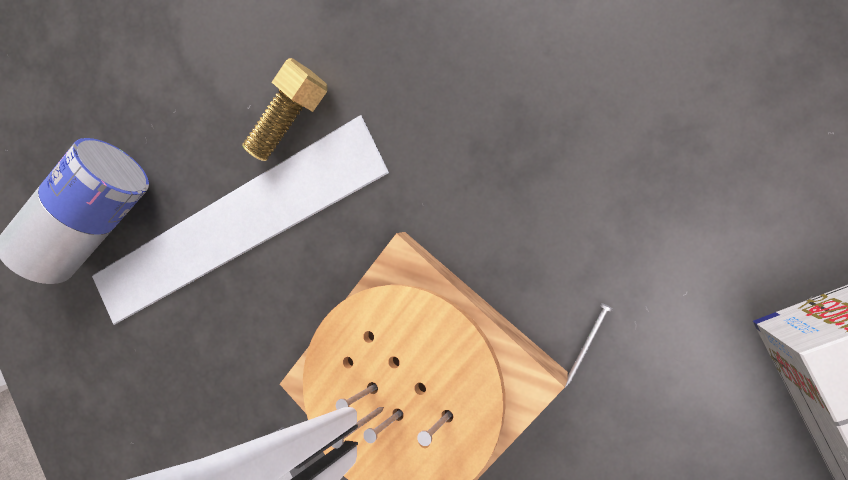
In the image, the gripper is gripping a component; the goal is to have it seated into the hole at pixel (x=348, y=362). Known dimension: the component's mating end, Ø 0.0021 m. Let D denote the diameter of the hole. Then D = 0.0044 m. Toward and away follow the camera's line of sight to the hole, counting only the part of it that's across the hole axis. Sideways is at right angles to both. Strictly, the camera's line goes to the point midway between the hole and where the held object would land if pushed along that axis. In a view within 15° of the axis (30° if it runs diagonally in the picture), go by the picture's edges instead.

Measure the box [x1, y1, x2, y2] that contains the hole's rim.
[342, 356, 353, 368]

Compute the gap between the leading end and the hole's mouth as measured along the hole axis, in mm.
1.1 mm

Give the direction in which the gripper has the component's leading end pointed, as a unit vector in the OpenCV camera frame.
[0.35, 0.00, 0.94]

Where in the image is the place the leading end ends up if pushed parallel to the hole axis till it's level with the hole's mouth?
x=384, y=406

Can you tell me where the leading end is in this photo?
x=383, y=407

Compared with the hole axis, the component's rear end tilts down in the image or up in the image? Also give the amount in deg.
0°

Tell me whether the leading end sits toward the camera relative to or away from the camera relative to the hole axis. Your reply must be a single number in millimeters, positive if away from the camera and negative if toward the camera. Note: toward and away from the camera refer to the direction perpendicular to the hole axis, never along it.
-5.4

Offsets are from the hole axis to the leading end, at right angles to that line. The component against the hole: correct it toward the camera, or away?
away
